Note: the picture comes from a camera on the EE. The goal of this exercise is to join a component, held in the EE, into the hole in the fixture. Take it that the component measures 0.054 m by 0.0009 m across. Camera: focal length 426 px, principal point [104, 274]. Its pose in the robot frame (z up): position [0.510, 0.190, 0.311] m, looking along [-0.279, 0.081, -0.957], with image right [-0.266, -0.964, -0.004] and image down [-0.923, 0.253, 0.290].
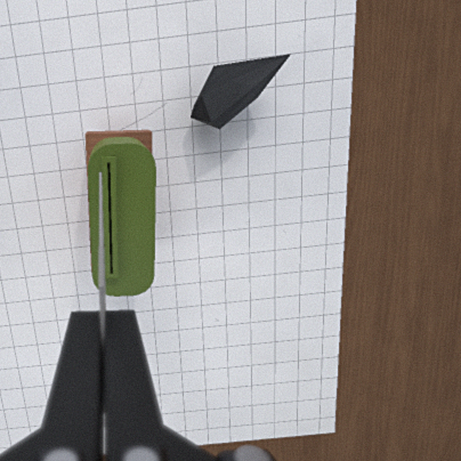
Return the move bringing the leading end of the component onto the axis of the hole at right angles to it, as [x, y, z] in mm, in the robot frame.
[-1.6, -3.2, -0.1]

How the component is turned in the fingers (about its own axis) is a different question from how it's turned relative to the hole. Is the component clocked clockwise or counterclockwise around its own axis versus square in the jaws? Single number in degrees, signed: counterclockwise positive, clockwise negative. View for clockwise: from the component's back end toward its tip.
0

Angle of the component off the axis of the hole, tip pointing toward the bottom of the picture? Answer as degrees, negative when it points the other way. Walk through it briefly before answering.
Tip at [102, 235]
50 mm back along its center line: [103, 300]
If it were straight, that would be at [101, 282]
The difference has a component of 18.7 px toward the bottom of the picture
At about 2.92 px/mm, that's 18.7 / 2.92 = 6.4 mm
Its back end leans asin(6.4 / 50) = 7° that way, so its tip points toward the top of the picture
Answer: -7

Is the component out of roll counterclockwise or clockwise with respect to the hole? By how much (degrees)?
0°

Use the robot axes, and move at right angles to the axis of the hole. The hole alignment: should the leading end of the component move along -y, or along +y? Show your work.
Move right ≈ 3.5 mm, along [-0.27, -0.96, 0.00]
Move toward the bottom of the picture ≈ 0.7 mm, along [-0.96, 0.26, -0.09]
y: 3.5 × -0.96 + 0.7 × 0.26 = -3.2 mm
Answer: -y

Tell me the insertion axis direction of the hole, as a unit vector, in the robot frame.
[0.09, -0.02, -1.00]

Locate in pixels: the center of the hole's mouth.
[110, 221]

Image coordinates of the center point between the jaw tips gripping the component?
[104, 351]

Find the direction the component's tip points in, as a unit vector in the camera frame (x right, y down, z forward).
[-0.01, -0.49, 0.87]

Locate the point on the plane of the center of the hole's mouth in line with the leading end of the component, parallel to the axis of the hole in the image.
[102, 219]
